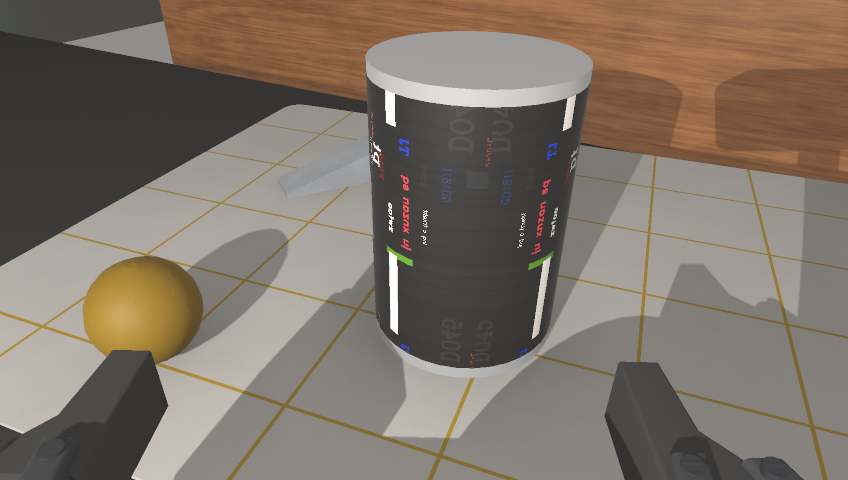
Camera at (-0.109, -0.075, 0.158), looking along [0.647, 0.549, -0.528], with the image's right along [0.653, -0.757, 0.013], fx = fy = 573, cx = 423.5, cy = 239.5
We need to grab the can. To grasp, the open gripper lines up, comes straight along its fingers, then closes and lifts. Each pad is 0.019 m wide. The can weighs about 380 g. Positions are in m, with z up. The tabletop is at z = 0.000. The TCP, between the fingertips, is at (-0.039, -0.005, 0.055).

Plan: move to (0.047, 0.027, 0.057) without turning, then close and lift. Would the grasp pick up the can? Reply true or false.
true

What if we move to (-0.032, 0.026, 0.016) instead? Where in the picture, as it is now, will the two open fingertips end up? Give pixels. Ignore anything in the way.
(161, 409) and (506, 417)

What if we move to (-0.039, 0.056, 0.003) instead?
(106, 402) and (419, 410)

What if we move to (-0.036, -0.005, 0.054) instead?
(171, 377) and (614, 388)

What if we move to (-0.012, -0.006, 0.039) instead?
(266, 370) and (649, 379)

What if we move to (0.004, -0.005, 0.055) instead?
(300, 299) and (676, 307)

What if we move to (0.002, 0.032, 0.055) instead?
(223, 255) and (561, 262)

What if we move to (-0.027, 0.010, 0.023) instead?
(199, 412) and (564, 420)

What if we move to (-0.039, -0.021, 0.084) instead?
(169, 317) and (717, 329)
